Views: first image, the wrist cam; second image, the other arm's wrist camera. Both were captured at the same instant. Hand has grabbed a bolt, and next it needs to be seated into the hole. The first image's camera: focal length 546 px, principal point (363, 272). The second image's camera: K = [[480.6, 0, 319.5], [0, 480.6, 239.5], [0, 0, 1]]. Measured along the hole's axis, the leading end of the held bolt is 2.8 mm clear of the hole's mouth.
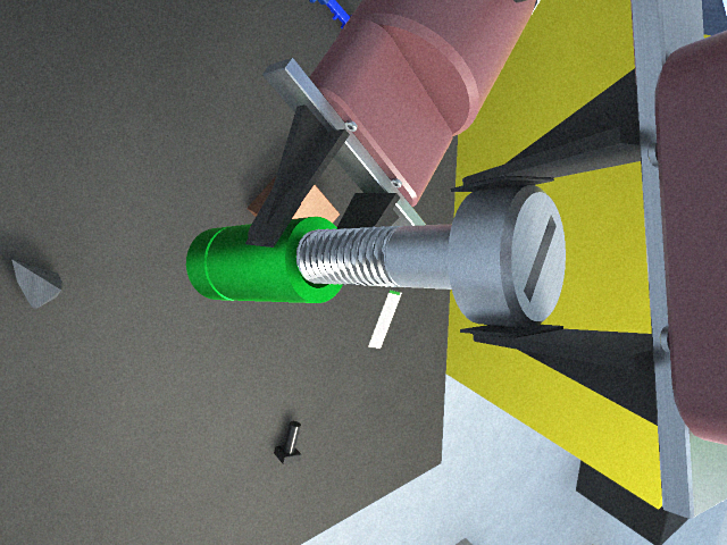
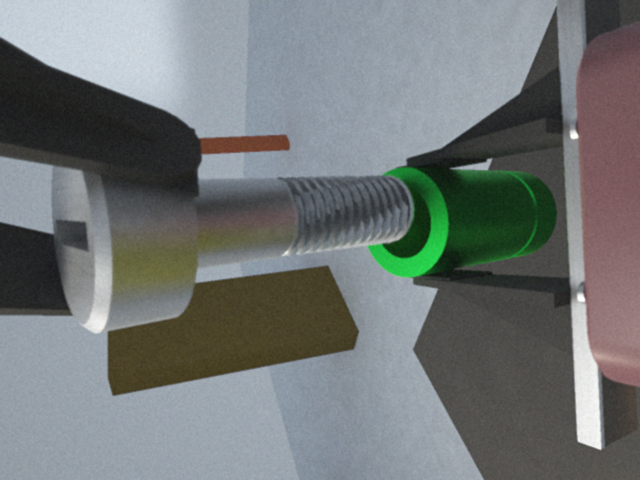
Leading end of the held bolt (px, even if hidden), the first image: (314, 256)
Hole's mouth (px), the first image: (318, 259)
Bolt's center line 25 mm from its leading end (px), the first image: (366, 256)
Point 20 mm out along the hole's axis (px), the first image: (358, 258)
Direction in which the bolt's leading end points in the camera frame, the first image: [-0.75, -0.02, 0.66]
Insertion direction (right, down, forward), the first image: [-0.75, 0.01, 0.66]
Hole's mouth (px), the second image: (401, 222)
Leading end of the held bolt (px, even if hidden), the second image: (390, 208)
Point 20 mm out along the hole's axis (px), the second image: (353, 226)
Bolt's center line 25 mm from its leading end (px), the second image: (324, 213)
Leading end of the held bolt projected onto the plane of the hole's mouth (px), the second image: (396, 208)
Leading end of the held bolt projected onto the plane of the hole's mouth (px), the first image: (309, 256)
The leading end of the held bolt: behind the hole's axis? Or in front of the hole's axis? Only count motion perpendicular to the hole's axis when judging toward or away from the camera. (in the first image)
In front
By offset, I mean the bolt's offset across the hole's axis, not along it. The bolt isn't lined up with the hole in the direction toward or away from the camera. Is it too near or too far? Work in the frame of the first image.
Too near
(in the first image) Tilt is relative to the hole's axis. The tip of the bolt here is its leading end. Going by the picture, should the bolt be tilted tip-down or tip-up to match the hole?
tip-down
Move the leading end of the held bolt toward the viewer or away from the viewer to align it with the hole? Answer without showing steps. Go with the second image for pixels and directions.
Toward
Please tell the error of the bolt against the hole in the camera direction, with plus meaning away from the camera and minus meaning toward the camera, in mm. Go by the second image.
+2 mm
